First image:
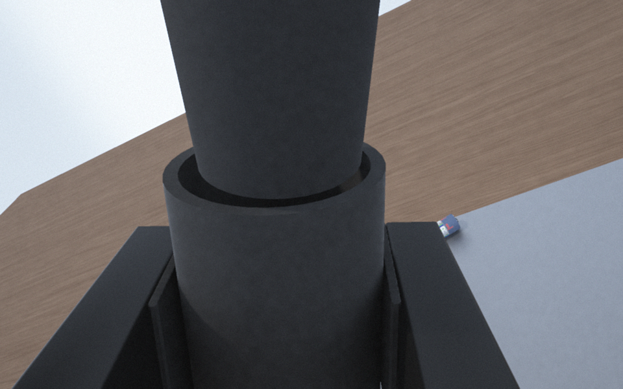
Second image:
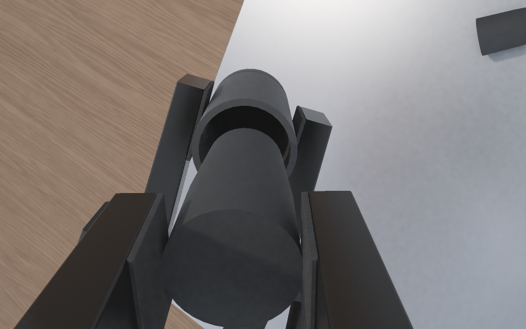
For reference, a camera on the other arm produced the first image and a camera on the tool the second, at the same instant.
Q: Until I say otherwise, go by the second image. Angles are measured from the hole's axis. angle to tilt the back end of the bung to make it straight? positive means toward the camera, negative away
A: +5°
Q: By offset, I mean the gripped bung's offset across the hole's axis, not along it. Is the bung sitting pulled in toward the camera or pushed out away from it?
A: Pushed out away from the camera, 2.7 mm.
